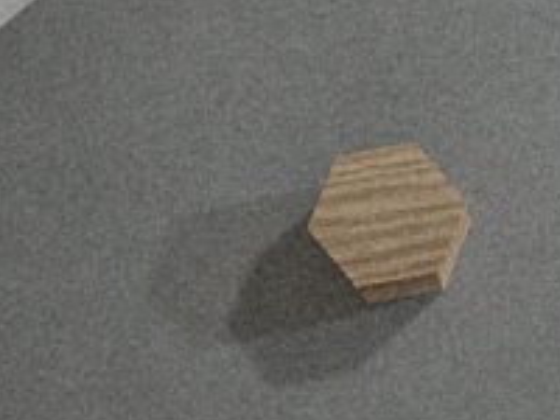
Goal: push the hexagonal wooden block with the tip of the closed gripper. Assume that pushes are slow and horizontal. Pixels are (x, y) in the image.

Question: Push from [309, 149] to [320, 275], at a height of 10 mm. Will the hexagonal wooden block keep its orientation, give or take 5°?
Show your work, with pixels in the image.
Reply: In the image, it goes mostly down.
The center of mass is at [391, 224].
The push's line passes left of the center of mass.
Pushing down, left of the center of mass, turns it counterclockwise.
Answer: No
